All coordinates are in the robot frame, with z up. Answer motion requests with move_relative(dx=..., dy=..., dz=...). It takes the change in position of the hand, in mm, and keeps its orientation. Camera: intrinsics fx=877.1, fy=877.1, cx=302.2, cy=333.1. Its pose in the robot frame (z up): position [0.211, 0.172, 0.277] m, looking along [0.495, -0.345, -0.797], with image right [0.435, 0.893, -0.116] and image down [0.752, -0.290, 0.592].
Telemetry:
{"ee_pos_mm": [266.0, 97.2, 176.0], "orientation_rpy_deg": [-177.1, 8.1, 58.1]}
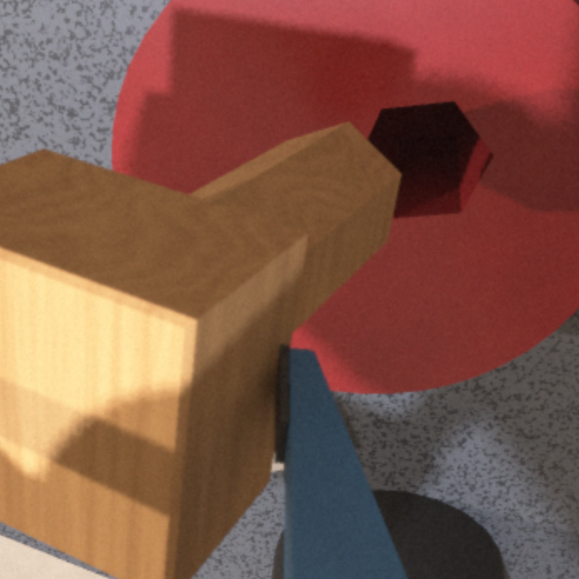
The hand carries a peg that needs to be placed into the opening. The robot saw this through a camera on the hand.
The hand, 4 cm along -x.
move_relative(dx=-40.0, dy=0.0, dz=0.0)
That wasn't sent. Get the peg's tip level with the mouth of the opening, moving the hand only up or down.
move_relative(dx=0.0, dy=0.0, dz=-34.2)
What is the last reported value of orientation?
[-177.1, 8.1, 58.1]
